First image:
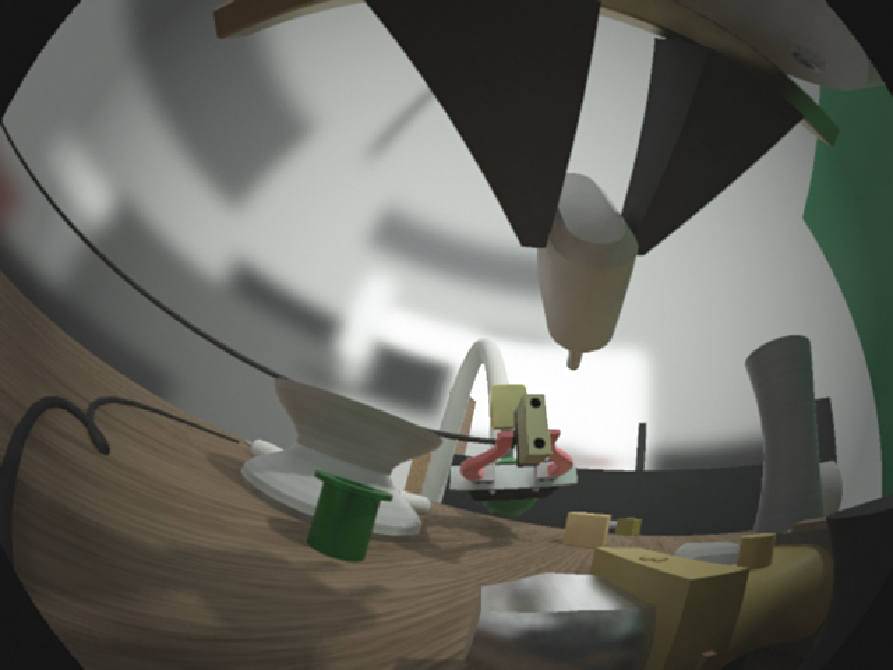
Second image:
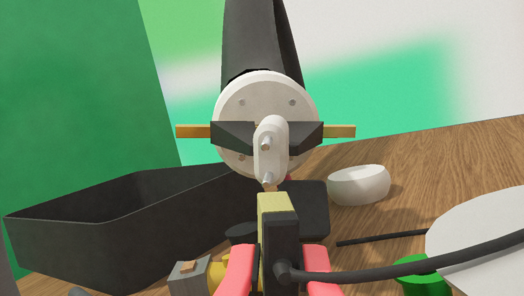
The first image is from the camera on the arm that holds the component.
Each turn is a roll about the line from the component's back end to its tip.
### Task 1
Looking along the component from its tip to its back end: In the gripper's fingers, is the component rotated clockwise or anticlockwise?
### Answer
anticlockwise
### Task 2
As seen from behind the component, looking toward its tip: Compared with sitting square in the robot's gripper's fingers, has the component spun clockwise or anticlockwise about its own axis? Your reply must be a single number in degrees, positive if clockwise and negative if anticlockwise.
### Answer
2.5
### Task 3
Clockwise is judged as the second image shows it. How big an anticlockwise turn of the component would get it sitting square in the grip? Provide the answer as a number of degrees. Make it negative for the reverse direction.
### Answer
-2.5
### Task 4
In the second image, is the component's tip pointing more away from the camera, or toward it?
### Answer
toward
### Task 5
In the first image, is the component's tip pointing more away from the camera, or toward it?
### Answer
away
